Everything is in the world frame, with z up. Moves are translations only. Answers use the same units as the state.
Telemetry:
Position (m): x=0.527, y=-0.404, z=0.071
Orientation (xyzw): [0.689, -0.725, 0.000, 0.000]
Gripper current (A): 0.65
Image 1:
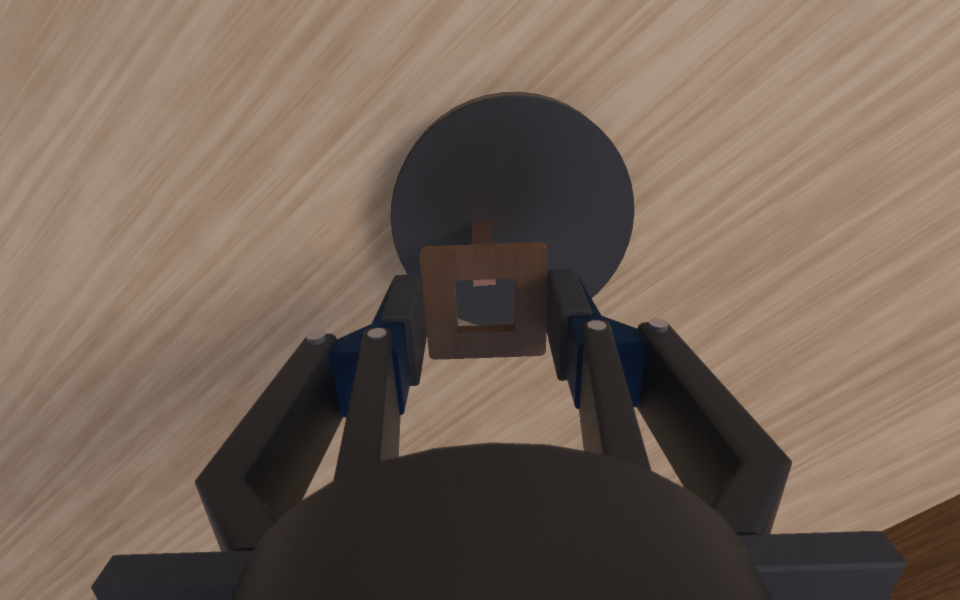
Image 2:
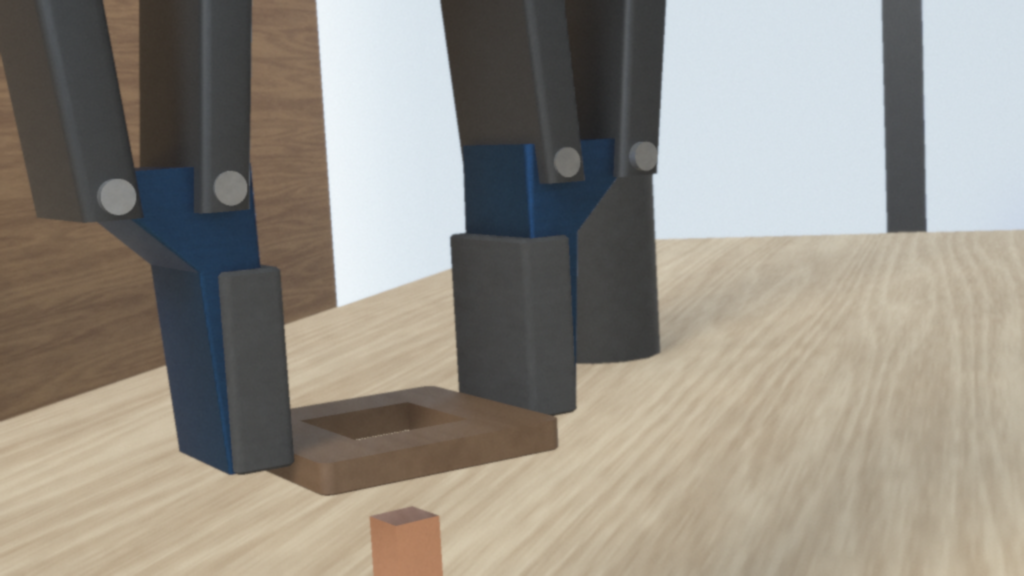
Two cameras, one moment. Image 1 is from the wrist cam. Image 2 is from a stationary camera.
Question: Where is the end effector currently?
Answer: x=0.527, y=-0.404, z=0.071

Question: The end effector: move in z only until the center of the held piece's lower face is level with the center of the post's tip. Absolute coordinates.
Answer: x=0.527, y=-0.404, z=0.061
